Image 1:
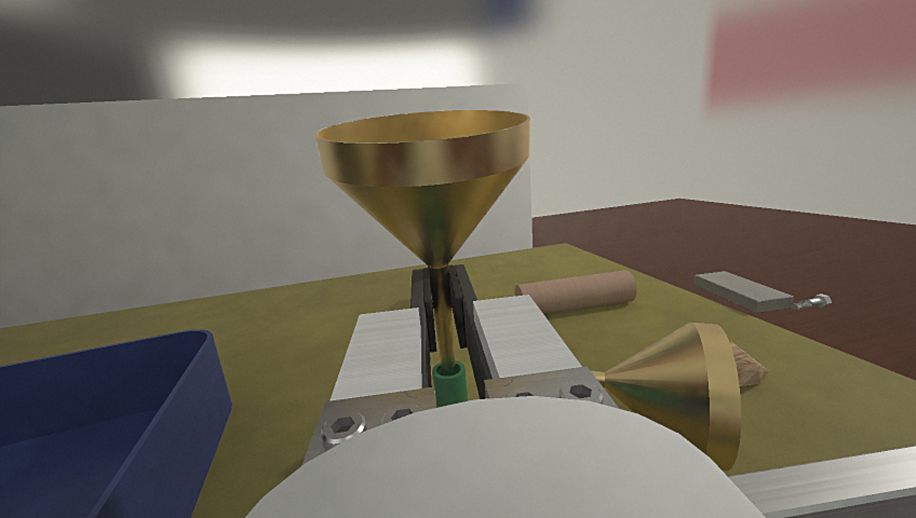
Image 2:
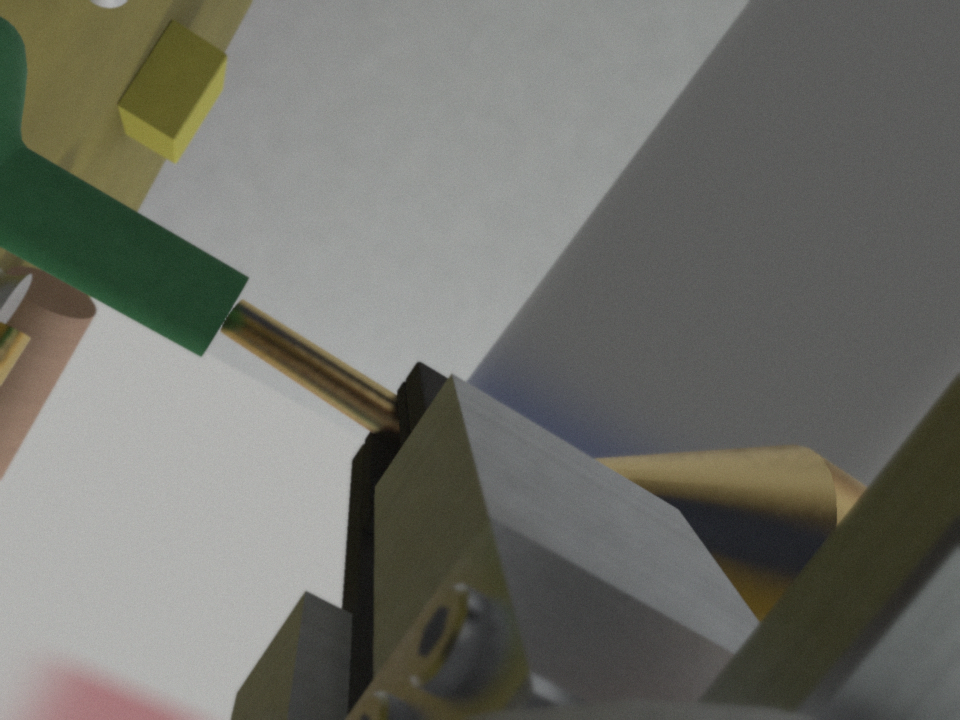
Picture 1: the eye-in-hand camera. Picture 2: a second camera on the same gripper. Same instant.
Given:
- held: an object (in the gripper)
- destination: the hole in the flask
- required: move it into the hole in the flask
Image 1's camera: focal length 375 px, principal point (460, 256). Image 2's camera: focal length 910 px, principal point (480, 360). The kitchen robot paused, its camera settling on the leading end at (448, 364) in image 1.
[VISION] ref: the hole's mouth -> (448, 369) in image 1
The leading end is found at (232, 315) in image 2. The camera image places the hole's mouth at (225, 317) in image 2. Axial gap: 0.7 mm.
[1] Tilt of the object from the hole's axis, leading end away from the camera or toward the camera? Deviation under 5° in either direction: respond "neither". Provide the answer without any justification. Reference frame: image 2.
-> Away

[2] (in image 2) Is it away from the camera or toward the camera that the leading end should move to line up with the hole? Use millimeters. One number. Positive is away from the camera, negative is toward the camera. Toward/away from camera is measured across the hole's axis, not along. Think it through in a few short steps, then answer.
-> Image 2: leading end at (232, 315), hole at (225, 317)
Image 1: leading end at (448, 364), hole at (448, 369)
Let g be the gap along the axis, d the offset away from image 2's camera, and s the offset downward in image 2
s ≈ -0.7 mm
In image 2 it looks 0.7 mm out along the axis: 1.0 g - 0.02 d = 0.7
In image 1 it looks 2.0 mm out along the axis: 0.85 g + 0.51 d - 0.14 s = 2.0
Solving: g = 0.7 mm, d = 2.5 mm
Answer: -2.5

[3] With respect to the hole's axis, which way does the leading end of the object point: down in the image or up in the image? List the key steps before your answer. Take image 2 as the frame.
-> Leading end at (232, 315)
20 mm back along its center line: (347, 389)
If it were straight, that would be at (349, 382)
The difference has a component of 7.4 px down in the image
At about 6.66 px/mm, that's 7.4 / 6.66 = 1.1 mm
Its tail end leans asin(1.1 / 20) = 3° that way, so its leading end points up in the image
Answer: Up
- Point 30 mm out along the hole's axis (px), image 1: (441, 299)
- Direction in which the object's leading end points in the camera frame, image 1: [0.06, 0.89, 0.45]
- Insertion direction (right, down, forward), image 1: [0.08, 0.96, 0.26]
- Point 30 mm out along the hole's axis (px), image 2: (401, 417)
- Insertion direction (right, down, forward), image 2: [-0.82, -0.50, -0.27]
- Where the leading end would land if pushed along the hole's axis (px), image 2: (227, 313)
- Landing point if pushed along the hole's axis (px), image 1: (448, 365)
